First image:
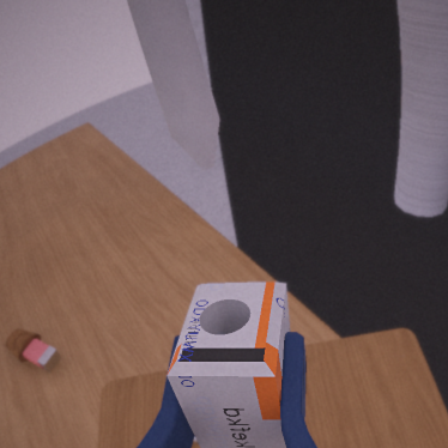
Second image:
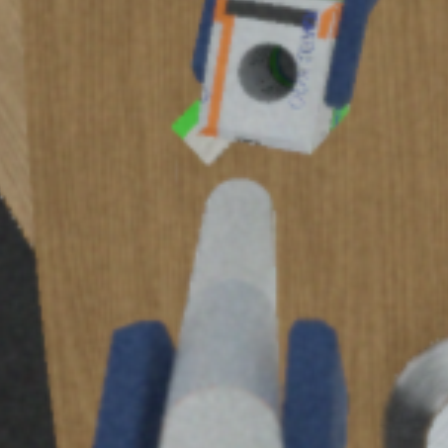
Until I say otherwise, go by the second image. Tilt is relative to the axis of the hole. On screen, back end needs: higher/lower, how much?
Higher, 5°

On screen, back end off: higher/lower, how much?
Lower, 5°

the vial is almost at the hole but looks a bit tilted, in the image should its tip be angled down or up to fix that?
its tip should be angled down.

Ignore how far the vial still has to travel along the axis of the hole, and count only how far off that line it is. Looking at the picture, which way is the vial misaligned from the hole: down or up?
Down

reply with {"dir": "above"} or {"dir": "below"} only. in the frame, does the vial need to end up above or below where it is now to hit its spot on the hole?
{"dir": "above"}

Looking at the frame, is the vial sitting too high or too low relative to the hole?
Too low

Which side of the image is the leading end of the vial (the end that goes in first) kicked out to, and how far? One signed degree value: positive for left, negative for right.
9°

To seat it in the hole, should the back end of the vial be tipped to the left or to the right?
left
